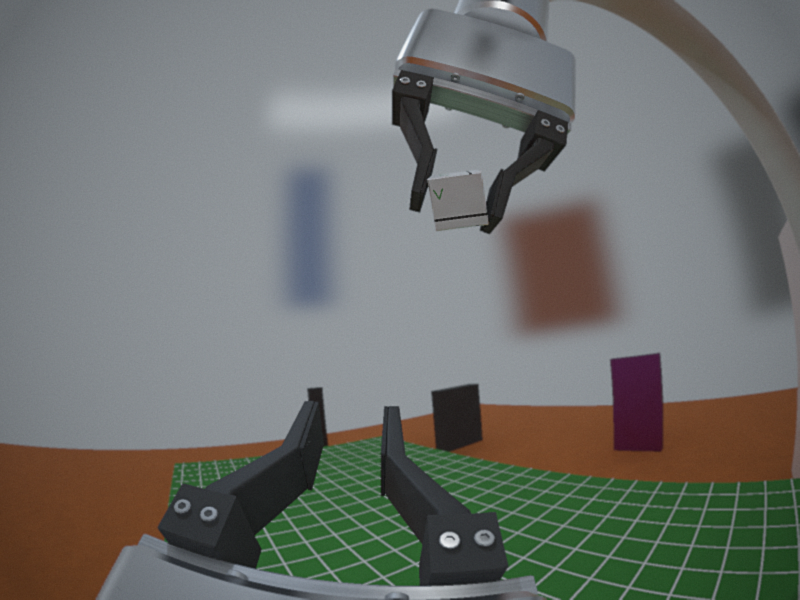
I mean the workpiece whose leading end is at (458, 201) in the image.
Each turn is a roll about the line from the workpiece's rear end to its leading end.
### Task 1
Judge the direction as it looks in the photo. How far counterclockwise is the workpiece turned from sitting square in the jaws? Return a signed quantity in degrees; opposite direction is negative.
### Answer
25
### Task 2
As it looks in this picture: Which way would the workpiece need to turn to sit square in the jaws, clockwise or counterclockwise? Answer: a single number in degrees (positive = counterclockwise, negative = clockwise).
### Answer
-25
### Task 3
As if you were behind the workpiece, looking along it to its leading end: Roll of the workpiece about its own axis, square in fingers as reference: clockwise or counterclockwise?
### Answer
clockwise
